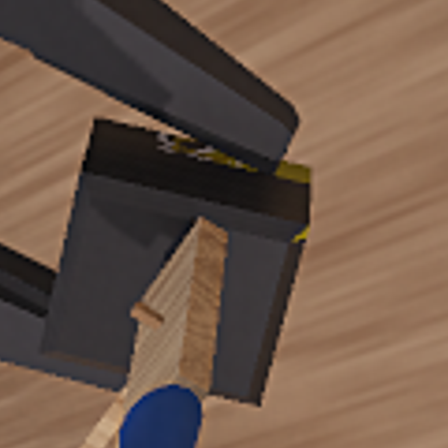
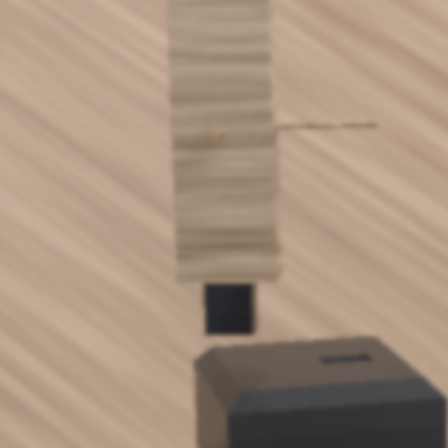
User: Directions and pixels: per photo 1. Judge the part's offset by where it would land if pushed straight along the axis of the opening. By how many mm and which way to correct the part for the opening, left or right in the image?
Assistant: 1.3 mm left
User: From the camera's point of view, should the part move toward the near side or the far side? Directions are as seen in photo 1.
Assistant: Toward the far side.
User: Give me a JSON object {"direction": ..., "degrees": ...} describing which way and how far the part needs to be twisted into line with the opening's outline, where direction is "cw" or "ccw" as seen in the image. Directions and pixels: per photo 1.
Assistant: {"direction": "ccw", "degrees": 20}
